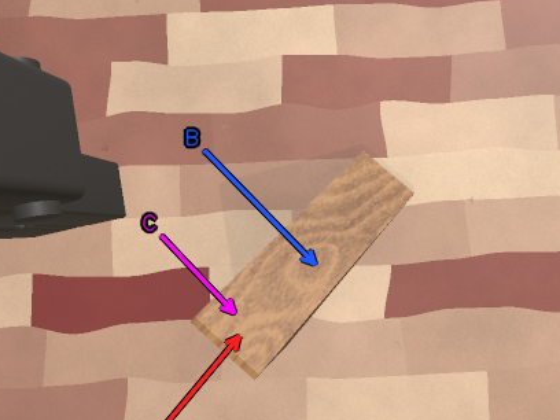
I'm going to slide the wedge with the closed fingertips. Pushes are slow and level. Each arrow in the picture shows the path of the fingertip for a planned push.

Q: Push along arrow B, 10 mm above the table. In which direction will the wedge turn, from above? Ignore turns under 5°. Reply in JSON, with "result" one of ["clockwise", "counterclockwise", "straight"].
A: {"result": "clockwise"}
